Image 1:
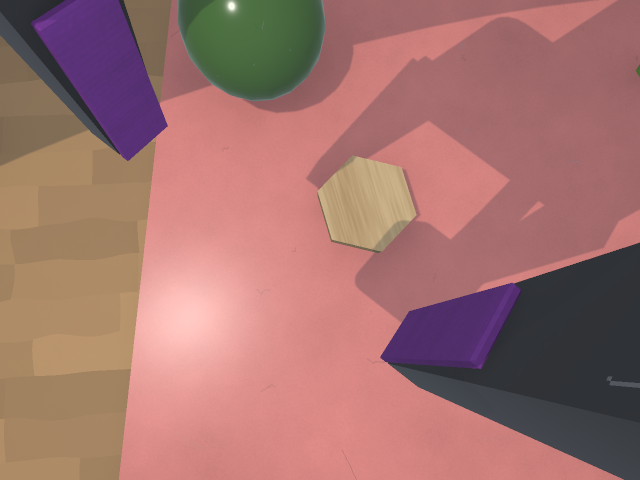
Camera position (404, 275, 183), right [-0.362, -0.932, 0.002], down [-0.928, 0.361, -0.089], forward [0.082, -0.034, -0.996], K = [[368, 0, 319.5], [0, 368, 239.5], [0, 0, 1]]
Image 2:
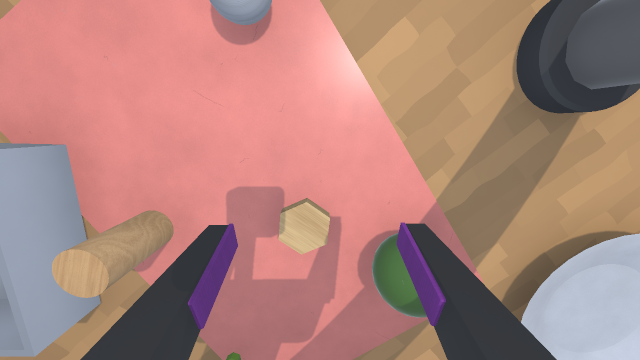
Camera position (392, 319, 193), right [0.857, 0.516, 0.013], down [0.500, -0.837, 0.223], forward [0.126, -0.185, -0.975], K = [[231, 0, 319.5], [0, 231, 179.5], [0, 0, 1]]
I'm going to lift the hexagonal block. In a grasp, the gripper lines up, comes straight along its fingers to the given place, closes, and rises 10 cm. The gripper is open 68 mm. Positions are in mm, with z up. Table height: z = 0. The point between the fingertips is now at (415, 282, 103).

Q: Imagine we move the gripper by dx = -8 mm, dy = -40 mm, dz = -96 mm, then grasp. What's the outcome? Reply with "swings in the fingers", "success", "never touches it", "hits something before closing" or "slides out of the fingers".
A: hits something before closing

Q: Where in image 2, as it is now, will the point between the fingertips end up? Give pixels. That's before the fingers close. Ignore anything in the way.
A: (284, 216)
